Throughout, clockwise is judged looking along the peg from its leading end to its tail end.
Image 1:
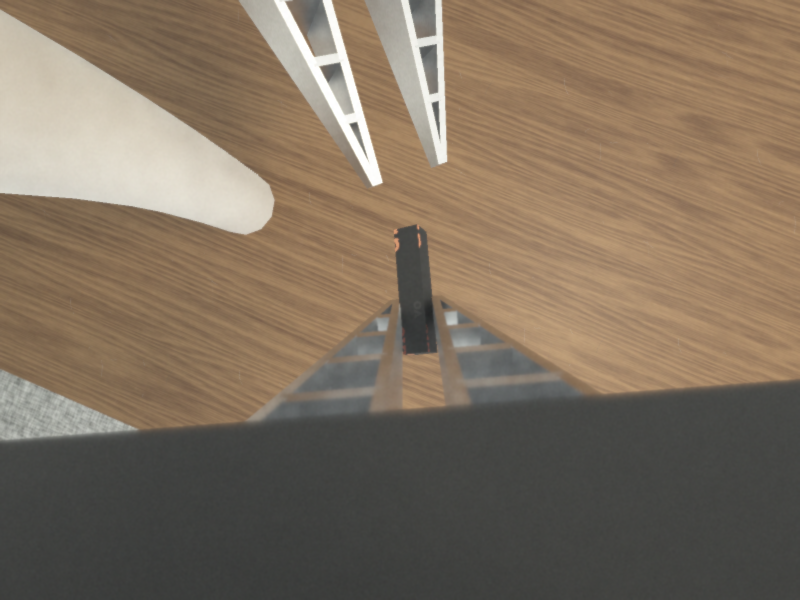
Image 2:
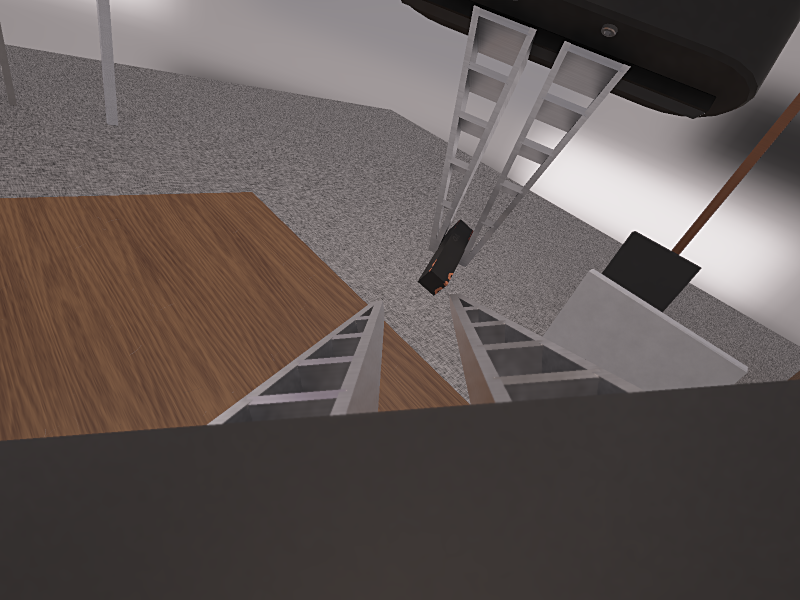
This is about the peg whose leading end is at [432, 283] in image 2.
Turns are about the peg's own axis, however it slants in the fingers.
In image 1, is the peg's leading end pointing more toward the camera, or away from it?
away

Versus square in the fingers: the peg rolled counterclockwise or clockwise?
clockwise
